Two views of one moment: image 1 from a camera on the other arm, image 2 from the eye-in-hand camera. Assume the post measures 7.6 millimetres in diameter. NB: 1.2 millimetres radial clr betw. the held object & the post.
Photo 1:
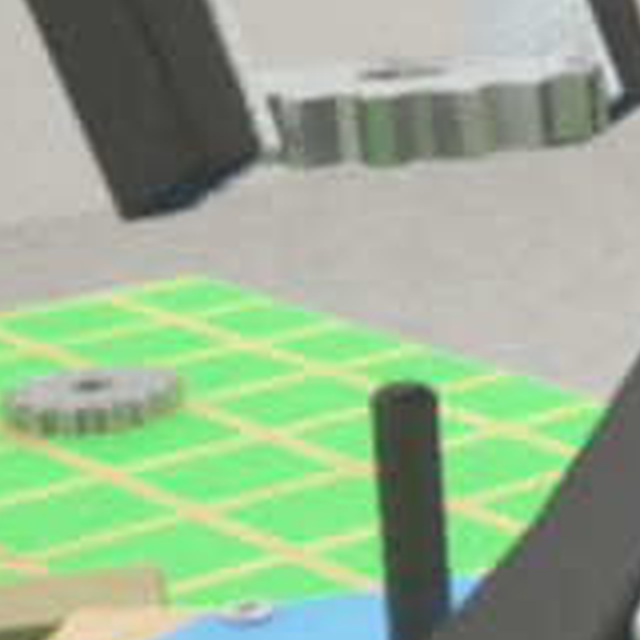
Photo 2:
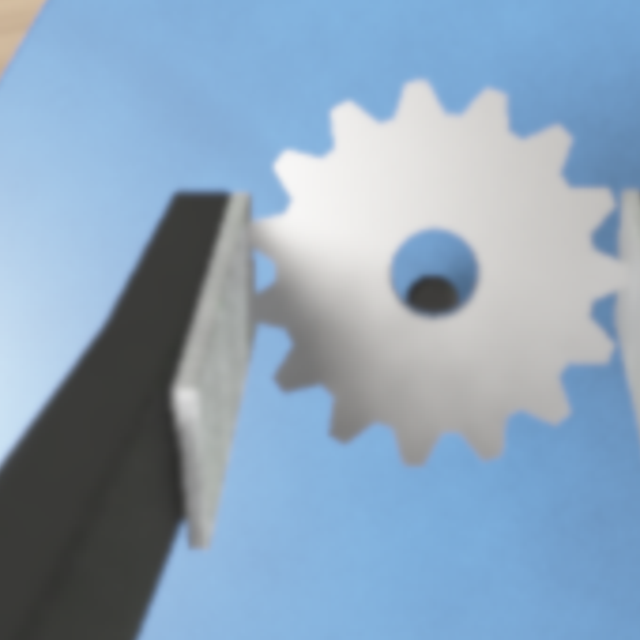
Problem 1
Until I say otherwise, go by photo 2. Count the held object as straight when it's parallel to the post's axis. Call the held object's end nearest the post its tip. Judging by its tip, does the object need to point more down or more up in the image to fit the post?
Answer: down
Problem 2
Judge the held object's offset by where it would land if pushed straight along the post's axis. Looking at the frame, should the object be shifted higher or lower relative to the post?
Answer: Lower
